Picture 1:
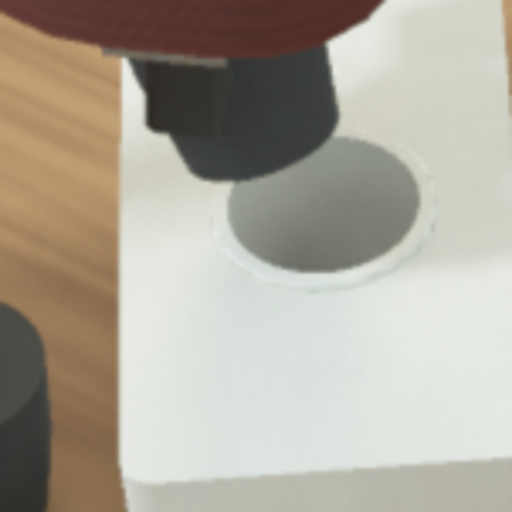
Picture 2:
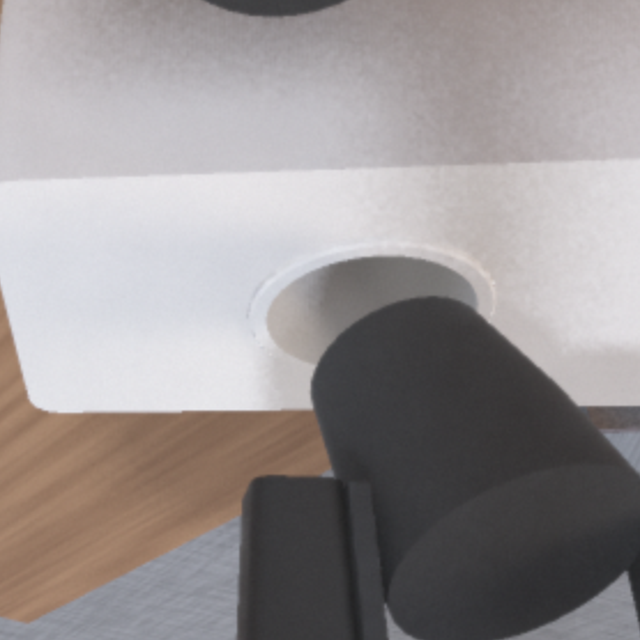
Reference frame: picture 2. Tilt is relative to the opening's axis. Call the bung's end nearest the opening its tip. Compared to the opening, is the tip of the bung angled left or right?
Left.
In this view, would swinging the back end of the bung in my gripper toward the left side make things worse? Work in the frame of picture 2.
No
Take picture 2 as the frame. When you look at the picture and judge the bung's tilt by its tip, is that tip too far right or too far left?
The tip is too far left.
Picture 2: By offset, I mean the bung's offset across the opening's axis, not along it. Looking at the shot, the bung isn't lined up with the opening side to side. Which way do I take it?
Left
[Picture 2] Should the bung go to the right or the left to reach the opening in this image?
The left
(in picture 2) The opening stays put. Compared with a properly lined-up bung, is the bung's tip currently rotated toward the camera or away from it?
The tip is rotated 10° away from the camera.
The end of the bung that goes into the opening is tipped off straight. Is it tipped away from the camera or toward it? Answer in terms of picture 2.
away
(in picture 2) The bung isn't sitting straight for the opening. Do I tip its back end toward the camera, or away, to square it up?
Away
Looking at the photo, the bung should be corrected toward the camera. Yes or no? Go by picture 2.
No
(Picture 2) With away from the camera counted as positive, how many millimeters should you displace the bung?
6.7 mm
